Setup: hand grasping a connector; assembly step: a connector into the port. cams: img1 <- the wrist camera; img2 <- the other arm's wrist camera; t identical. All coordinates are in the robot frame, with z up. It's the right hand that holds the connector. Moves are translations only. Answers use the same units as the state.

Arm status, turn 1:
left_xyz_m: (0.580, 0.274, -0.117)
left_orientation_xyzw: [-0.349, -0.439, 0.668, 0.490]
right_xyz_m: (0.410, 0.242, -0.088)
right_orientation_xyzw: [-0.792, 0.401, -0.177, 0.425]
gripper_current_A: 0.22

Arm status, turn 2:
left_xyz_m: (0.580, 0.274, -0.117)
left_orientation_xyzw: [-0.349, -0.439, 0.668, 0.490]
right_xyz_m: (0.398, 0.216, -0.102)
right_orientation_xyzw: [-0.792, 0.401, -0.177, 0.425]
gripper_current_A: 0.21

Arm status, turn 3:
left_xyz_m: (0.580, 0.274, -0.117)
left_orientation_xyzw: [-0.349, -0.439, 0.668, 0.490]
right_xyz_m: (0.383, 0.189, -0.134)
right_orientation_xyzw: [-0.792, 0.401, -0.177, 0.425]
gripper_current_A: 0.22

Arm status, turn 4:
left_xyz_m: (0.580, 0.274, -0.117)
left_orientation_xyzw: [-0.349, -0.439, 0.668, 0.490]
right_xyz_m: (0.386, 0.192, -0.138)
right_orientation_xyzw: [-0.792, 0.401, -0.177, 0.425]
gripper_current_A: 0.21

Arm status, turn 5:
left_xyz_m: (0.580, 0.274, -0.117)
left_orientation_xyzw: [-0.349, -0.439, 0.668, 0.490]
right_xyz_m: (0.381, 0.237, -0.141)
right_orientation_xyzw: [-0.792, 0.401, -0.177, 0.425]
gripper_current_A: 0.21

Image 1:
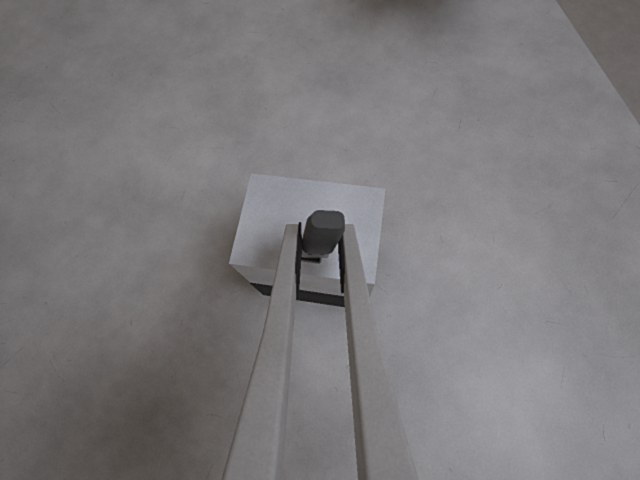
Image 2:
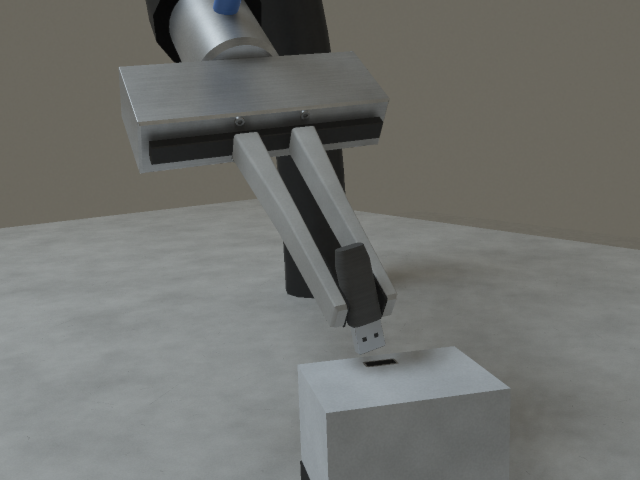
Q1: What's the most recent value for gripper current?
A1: 0.21 A

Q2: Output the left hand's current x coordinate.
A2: 0.580

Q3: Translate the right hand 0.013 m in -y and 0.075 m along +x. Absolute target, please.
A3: (0.456, 0.224, -0.141)

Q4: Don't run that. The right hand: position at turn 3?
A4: (0.383, 0.189, -0.134)
